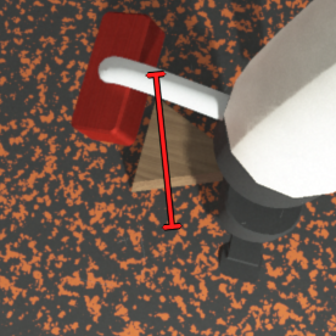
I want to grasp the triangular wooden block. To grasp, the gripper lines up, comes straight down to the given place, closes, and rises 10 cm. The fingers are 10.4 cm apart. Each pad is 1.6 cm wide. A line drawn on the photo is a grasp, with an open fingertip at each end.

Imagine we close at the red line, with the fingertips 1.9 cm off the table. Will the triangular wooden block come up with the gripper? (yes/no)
yes
